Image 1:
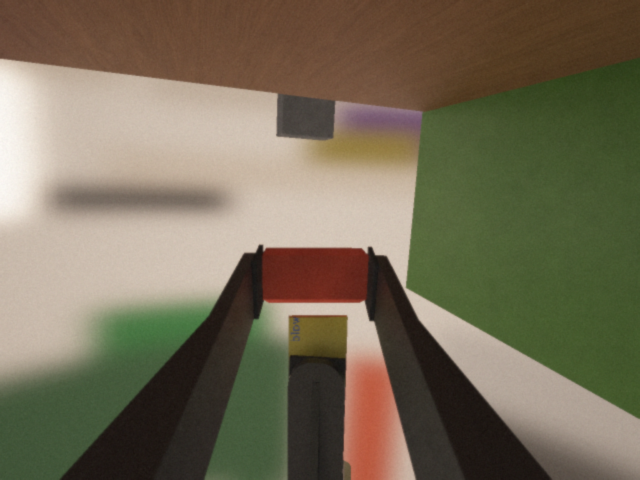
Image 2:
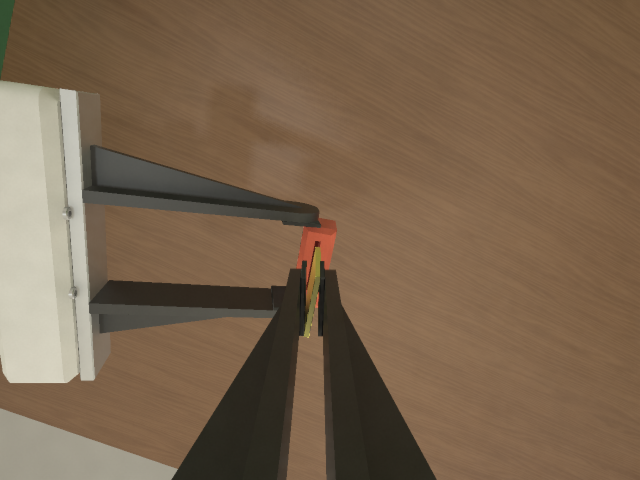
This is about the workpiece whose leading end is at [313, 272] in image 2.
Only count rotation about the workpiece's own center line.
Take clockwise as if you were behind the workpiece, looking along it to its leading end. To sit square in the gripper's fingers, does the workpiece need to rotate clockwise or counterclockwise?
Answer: counterclockwise
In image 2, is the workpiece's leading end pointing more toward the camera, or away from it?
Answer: away
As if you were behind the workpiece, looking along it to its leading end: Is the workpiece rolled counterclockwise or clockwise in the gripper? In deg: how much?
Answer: clockwise, 8.7 degrees
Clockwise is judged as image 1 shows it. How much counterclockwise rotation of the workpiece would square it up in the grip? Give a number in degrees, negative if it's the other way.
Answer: -8.7
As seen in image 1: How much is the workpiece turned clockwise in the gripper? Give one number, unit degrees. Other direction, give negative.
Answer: -8.7
